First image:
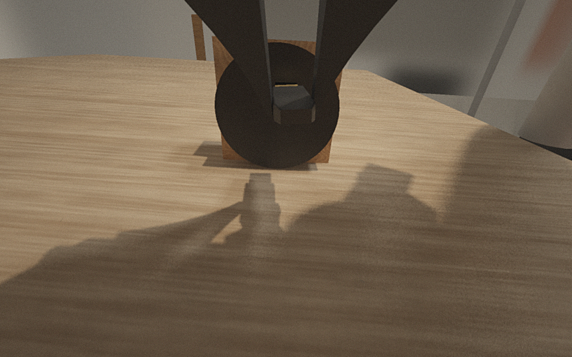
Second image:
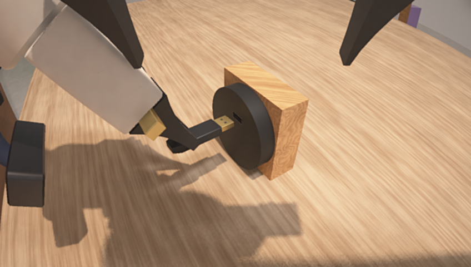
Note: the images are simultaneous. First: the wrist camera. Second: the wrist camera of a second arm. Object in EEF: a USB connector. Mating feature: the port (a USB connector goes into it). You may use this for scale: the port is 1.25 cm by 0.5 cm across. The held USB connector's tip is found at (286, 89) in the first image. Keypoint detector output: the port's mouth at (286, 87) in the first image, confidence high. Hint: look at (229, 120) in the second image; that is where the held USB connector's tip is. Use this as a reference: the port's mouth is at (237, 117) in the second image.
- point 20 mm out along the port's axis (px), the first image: (286, 93)
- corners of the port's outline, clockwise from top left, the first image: (275, 81), (297, 82), (296, 92), (274, 91)
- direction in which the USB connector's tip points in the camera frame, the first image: [-0.06, -0.51, 0.86]
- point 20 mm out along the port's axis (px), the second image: (215, 126)
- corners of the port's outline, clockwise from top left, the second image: (233, 111), (242, 119), (241, 124), (233, 116)
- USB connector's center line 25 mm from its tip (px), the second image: (202, 132)
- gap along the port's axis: 7 mm
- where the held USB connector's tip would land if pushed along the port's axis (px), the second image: (237, 117)
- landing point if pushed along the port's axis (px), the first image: (286, 87)

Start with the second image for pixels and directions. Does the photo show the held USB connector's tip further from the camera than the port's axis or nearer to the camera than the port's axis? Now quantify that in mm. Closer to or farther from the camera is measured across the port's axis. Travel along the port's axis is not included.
0 mm

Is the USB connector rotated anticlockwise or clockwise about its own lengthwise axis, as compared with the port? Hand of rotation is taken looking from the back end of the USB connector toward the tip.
anticlockwise

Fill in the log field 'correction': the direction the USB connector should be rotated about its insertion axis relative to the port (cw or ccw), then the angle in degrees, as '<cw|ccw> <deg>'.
cw 4

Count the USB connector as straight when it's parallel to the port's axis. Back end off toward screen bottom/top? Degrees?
Toward screen bottom, 2°

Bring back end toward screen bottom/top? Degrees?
Toward screen top, 2°

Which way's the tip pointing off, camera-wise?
Away from the camera.

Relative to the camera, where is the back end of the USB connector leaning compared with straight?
Toward the camera

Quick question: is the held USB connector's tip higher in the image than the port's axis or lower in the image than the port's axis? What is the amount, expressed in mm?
0 mm

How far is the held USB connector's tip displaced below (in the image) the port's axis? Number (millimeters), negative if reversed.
0
